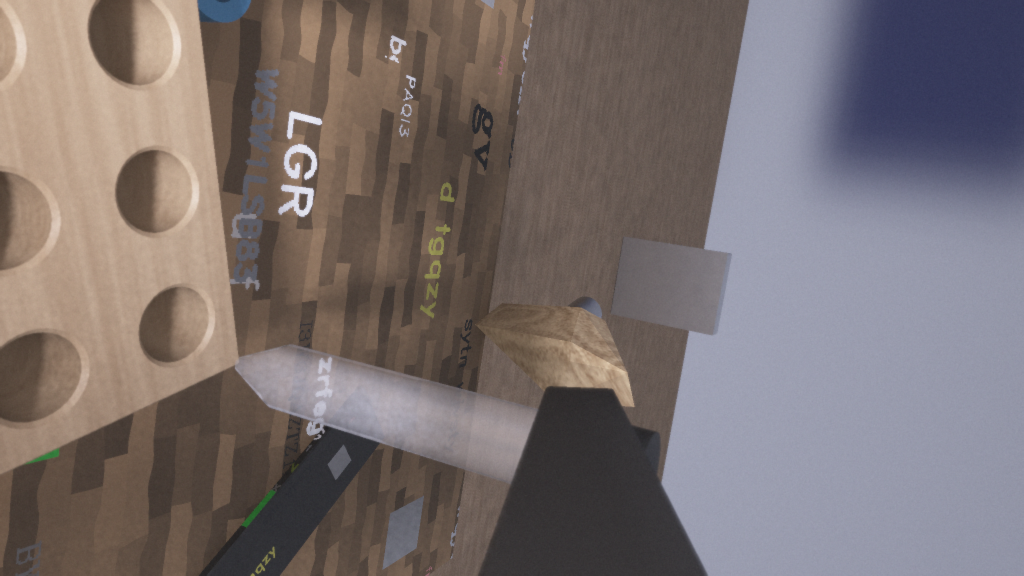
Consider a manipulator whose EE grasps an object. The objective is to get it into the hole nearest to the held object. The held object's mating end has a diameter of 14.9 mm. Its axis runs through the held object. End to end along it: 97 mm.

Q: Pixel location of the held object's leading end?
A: [241, 364]

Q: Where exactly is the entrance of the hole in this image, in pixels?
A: [178, 325]

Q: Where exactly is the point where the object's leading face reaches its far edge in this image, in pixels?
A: [246, 365]

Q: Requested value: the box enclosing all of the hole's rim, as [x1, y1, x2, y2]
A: [143, 287, 211, 363]

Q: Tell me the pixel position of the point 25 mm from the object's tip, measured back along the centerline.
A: [325, 388]

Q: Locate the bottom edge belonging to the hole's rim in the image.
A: [163, 362]

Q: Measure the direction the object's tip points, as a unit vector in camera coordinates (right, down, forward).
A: [-0.90, -0.17, 0.41]

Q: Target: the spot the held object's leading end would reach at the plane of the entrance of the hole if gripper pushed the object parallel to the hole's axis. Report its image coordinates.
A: [199, 350]

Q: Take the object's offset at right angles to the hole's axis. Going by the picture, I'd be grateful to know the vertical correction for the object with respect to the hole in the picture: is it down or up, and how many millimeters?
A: Up, 4.1 mm

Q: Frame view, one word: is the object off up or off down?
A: down

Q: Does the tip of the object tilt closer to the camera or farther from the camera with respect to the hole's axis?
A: Closer

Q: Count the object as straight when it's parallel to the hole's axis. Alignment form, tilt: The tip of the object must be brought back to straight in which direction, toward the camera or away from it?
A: The tip must be brought back 2° away from the camera.

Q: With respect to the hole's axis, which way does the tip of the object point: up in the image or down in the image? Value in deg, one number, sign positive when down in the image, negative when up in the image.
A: +1

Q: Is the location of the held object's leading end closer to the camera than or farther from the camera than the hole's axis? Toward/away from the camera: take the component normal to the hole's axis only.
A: Farther

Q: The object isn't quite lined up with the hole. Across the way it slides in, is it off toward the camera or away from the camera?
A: away
